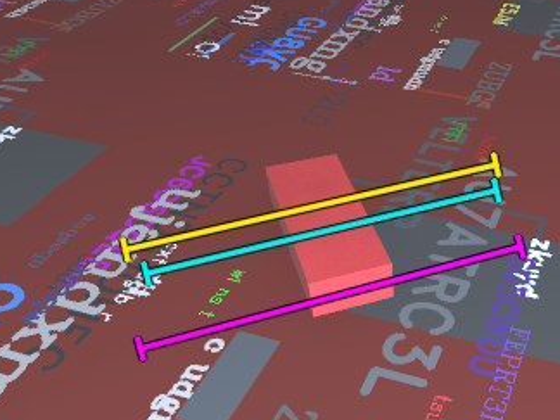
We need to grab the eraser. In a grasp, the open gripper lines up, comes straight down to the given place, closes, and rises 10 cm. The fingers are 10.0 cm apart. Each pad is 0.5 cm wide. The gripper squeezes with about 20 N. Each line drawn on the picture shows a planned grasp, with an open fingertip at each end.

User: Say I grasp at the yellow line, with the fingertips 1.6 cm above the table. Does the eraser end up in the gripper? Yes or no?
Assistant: No
